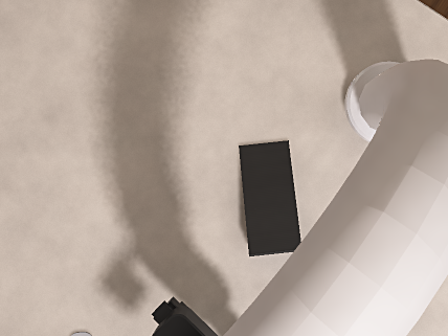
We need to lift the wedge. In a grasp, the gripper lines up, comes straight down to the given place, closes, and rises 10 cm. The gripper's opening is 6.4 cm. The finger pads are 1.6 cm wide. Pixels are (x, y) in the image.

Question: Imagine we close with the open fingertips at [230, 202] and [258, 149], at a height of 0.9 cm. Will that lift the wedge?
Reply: No
